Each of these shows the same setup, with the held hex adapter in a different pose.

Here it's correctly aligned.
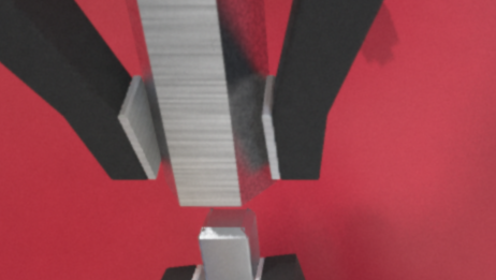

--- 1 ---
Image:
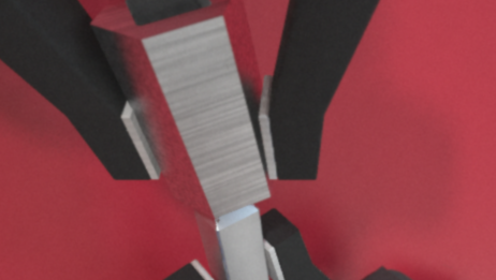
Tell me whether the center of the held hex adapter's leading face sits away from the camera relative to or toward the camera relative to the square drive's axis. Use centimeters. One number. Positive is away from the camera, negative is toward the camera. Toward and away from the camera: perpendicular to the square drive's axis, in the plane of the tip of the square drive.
0.0
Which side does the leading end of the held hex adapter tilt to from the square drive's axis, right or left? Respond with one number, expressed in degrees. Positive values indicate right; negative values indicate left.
6
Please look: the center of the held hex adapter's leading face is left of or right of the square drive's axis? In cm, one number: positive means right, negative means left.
0.2
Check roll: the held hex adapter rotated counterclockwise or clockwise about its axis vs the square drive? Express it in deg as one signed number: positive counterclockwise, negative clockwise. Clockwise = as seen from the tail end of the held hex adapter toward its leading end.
-14
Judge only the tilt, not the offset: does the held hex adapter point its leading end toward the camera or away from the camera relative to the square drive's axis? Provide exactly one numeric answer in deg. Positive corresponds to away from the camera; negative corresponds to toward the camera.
3

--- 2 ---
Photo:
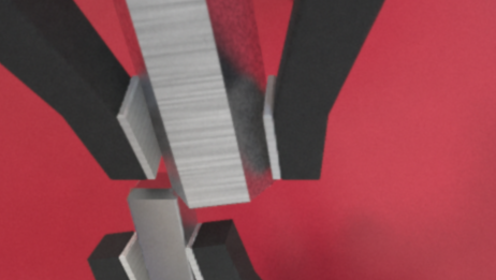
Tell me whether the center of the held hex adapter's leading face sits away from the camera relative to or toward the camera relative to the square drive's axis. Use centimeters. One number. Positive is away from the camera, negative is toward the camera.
-1.1
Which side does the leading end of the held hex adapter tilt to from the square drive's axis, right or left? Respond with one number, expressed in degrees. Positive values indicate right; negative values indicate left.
5
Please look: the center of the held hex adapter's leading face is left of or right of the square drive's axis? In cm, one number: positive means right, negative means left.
1.6
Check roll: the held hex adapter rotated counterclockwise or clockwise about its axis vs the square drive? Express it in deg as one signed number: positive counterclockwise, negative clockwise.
3
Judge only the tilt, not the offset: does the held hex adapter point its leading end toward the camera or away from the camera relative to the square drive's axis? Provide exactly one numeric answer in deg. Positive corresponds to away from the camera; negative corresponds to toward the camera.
-3

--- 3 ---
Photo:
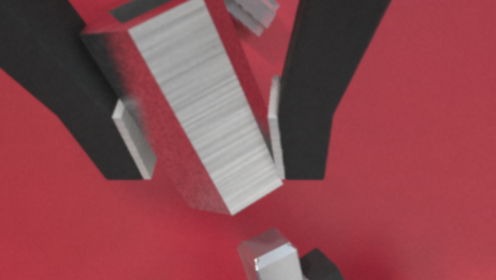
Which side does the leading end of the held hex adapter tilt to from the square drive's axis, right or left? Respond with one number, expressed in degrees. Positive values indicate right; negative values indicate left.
9
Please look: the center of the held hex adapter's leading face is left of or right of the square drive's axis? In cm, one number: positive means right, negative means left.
-0.2
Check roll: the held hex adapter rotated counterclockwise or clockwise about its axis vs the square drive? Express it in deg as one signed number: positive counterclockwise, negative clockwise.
-1
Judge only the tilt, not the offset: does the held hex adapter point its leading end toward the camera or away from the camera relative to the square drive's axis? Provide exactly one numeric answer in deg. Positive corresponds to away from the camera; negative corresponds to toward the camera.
3

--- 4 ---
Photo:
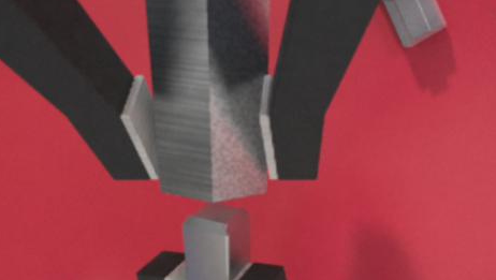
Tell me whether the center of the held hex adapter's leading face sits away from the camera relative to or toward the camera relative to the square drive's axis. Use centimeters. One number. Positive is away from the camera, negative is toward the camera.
0.0
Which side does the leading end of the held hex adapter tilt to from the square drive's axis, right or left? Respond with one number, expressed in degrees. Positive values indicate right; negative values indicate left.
-1
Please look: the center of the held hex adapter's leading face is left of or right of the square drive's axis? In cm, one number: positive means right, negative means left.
0.0
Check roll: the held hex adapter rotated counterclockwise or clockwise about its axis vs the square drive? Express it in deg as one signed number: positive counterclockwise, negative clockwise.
-3
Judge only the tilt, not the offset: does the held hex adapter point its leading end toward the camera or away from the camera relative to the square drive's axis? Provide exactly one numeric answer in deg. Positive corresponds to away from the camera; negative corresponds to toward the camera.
-7

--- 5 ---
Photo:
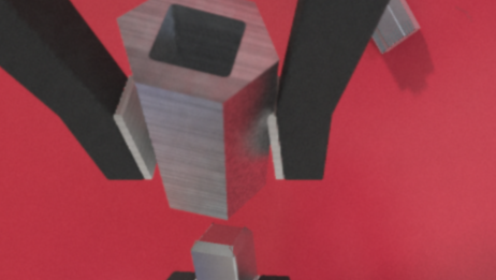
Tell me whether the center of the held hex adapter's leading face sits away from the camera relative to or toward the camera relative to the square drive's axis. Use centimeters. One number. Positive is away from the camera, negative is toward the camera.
0.2
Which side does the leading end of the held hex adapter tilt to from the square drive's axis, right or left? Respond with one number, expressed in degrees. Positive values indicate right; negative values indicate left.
-2
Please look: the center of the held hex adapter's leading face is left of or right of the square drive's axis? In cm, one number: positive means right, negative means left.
0.0
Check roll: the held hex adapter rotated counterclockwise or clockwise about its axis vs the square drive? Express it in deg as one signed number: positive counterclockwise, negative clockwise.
8
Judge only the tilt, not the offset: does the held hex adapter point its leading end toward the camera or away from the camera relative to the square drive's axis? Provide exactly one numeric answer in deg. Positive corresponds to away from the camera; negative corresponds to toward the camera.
33

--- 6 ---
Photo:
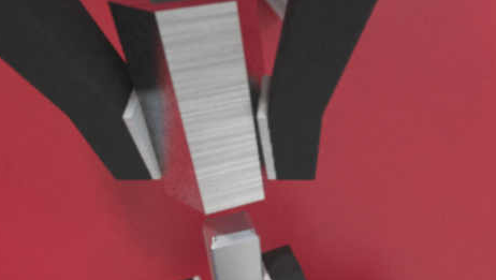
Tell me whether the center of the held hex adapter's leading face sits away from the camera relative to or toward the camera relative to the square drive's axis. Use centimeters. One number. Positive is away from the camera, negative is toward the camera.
0.0
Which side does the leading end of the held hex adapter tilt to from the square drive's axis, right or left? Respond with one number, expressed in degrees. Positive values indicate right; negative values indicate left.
3
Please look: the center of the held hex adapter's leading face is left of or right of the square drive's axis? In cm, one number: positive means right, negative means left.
0.0
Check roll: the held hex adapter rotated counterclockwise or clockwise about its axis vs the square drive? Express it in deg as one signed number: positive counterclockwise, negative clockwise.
1
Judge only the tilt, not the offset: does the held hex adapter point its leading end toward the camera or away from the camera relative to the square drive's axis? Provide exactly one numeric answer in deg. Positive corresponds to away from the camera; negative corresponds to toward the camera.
4

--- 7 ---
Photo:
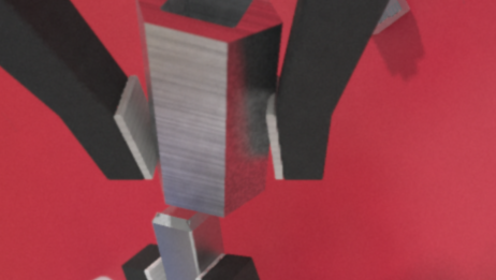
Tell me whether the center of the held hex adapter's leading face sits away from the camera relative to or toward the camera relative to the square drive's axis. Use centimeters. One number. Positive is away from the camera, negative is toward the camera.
-0.7
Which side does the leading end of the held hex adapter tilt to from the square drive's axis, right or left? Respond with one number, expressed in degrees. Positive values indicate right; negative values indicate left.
-5
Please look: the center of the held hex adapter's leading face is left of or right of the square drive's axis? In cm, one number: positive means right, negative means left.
0.8
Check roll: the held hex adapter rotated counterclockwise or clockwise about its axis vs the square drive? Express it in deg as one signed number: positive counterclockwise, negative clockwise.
15
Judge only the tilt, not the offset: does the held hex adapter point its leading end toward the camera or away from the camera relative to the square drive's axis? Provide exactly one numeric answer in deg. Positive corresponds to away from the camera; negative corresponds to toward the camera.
17
